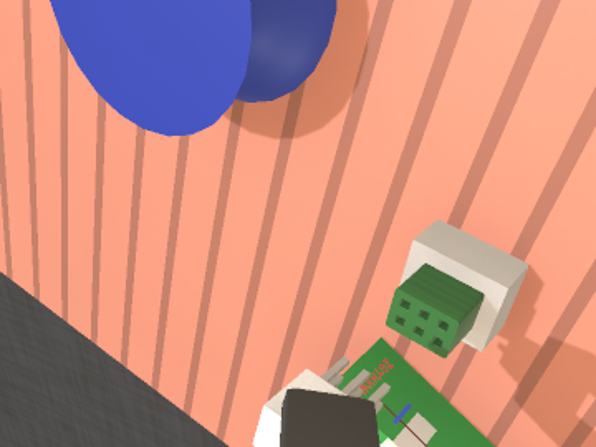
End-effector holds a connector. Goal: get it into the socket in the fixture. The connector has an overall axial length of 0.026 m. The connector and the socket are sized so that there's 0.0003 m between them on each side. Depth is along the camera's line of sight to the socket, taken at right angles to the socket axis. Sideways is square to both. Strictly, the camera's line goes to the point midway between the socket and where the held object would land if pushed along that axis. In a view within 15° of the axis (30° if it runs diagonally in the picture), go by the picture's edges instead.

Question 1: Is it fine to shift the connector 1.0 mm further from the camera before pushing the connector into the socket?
Not yet. That move goes the wrong way. Tilt the connector's back end 3° further from the camera, pivoting on its tip. Turn it 3° anticlockwise, as seen from its back end. Shift the connector 1.0 mm nearer to the camera. Then push it straight in.
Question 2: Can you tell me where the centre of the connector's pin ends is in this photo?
(362, 382)
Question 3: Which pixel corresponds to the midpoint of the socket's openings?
(420, 323)
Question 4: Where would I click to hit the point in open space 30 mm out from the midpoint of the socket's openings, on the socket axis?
(350, 394)
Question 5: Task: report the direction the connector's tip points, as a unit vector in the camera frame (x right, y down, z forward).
[0.55, -0.41, 0.72]
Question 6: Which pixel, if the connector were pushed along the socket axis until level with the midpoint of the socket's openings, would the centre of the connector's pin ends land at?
(418, 326)
